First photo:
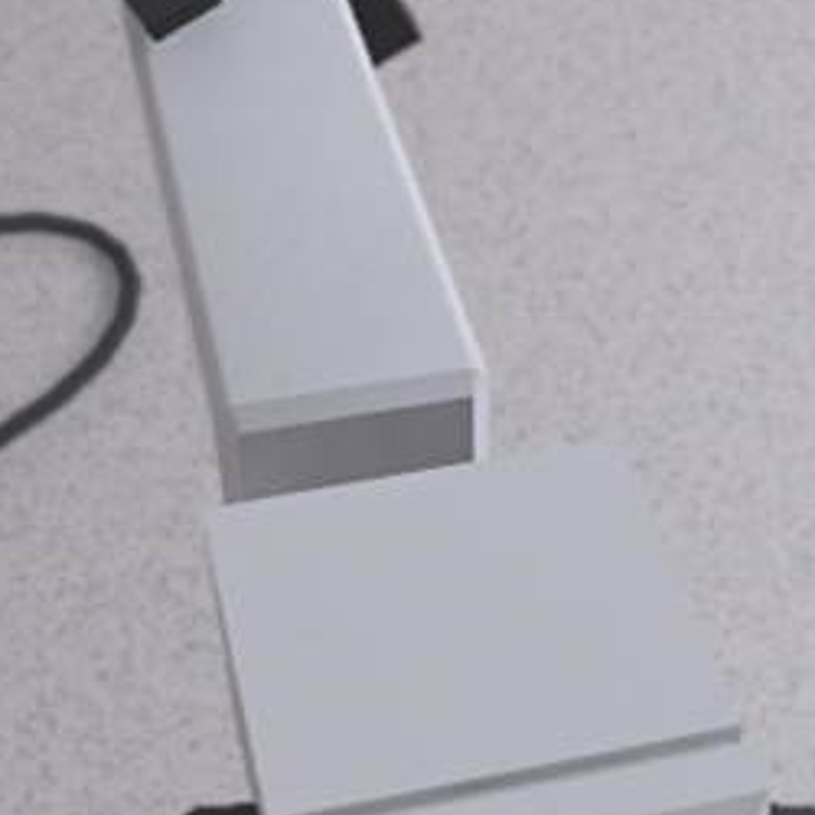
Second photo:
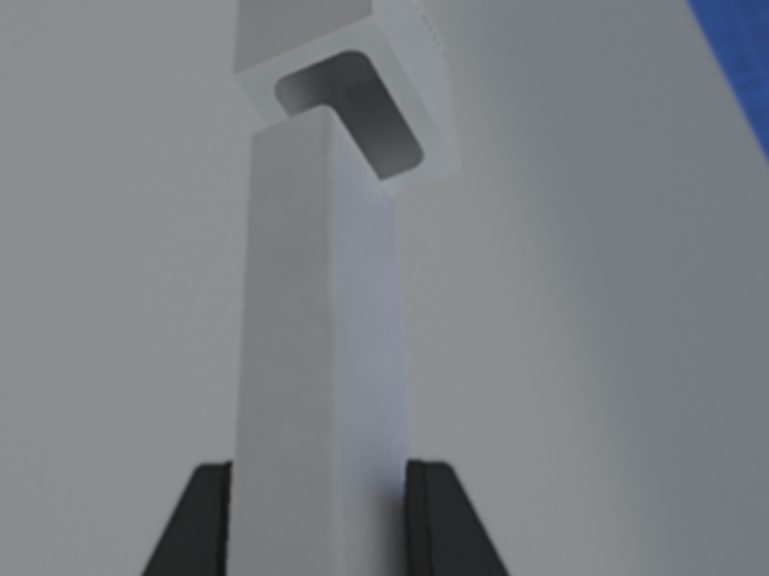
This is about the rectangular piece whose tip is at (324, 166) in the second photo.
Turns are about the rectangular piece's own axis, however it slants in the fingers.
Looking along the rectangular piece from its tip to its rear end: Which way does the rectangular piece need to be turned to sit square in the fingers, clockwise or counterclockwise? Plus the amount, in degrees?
27 degrees counterclockwise
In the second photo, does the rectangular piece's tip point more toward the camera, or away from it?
Away
